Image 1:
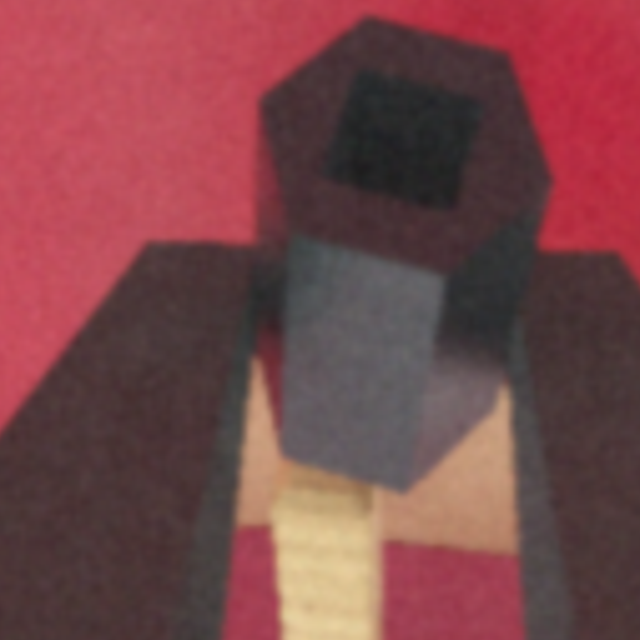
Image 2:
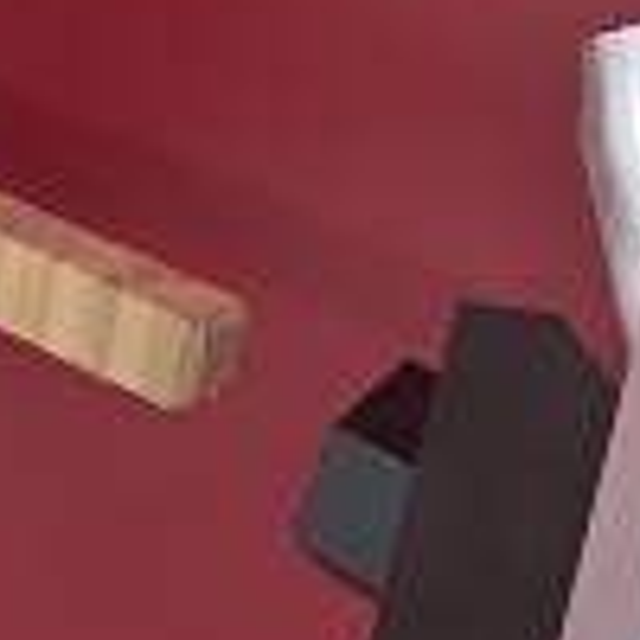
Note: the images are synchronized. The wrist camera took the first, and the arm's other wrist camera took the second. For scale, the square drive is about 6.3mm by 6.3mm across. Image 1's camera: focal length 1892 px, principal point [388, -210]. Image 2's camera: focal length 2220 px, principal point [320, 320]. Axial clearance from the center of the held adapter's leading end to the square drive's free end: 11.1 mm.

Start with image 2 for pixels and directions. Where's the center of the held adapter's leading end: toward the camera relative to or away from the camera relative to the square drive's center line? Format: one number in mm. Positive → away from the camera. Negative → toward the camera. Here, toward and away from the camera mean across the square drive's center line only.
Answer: 2.1
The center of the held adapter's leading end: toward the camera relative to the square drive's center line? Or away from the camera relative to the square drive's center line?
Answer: Away
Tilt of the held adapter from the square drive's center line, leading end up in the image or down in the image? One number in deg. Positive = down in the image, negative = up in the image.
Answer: -3
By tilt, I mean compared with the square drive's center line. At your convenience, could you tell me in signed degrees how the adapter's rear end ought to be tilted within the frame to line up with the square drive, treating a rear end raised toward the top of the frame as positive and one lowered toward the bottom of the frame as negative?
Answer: +3°
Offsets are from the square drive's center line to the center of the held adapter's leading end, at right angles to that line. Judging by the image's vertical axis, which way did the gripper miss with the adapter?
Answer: Down
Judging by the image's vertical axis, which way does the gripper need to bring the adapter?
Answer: Up
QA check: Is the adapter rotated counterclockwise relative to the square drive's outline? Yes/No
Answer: No
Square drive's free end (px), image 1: [326, 459]
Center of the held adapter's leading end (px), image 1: [373, 375]
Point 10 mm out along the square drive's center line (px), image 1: [324, 391]
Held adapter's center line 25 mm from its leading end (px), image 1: [400, 163]
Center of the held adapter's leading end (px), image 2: [363, 466]
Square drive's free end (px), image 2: [219, 360]
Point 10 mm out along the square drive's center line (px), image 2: [350, 421]
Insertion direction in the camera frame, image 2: [-0.82, -0.36, 0.44]
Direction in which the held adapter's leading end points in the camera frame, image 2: [-0.80, -0.41, 0.43]
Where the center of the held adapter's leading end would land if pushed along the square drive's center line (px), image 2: [218, 398]
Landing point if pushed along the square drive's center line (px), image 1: [373, 452]
